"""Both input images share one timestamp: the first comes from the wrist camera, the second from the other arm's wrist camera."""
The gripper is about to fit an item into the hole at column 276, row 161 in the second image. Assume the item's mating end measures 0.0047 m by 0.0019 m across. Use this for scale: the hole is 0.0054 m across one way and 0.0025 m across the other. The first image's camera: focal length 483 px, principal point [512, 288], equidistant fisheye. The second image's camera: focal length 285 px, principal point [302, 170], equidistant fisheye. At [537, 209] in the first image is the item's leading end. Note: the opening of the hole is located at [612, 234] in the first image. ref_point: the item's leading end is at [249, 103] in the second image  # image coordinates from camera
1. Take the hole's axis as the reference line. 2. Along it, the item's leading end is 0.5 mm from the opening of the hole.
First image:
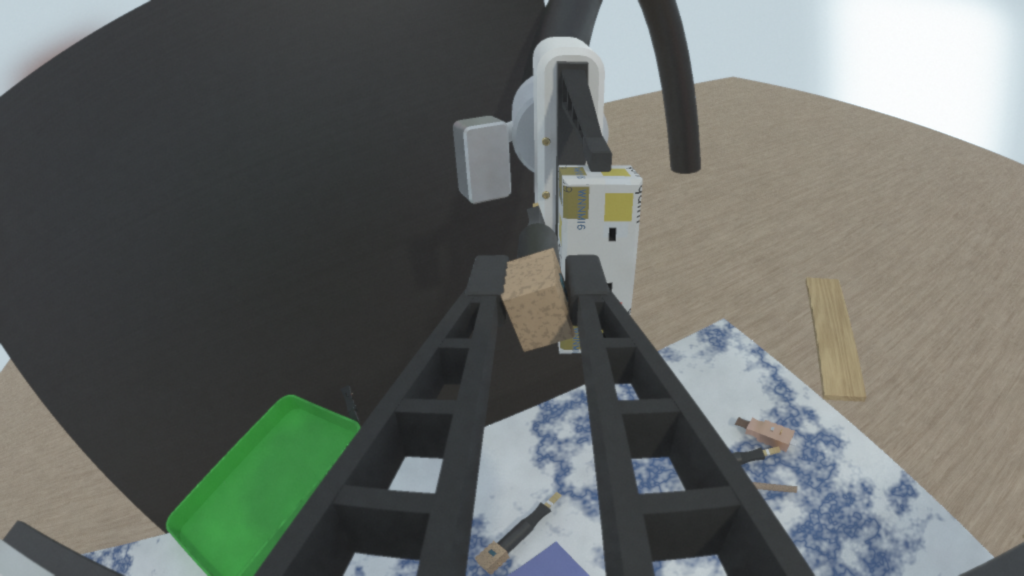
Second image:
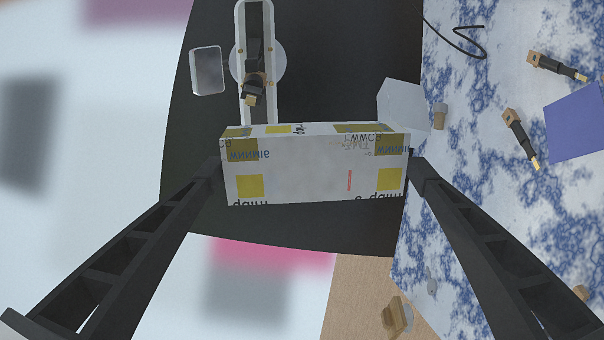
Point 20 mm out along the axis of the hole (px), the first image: [623, 257]
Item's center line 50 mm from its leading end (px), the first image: [538, 263]
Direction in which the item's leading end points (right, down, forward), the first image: [0.05, -0.43, 0.90]
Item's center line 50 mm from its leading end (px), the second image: [253, 85]
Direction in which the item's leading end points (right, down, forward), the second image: [0.13, 0.44, -0.89]
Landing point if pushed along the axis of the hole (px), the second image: [249, 103]
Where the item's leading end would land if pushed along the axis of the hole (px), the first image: [537, 208]
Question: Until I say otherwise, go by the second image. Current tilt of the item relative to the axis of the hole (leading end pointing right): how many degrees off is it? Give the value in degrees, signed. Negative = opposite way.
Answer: 4
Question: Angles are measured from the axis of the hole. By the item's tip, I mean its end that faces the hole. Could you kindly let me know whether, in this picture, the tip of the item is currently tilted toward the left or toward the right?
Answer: The tip is tilted toward the right.
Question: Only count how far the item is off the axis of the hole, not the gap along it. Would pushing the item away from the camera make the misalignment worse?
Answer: No
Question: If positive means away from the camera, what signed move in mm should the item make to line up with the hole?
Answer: +24.2 mm
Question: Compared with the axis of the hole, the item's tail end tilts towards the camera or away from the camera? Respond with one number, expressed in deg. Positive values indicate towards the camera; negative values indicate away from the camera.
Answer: 1
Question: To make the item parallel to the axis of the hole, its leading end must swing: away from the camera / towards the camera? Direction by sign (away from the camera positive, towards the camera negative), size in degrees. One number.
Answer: -1
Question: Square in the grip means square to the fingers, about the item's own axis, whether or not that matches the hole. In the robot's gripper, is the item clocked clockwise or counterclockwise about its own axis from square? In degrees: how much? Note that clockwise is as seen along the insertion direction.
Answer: Counterclockwise, 18°
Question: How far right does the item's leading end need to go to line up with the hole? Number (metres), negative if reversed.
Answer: 0.0166
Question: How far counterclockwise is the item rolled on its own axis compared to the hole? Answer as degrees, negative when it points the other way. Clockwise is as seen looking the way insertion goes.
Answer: 18
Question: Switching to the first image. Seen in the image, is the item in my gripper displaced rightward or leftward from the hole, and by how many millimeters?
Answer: Leftward, 22.9 mm
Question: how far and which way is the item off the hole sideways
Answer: 22.9 mm left
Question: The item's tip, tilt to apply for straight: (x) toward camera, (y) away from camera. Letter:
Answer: x
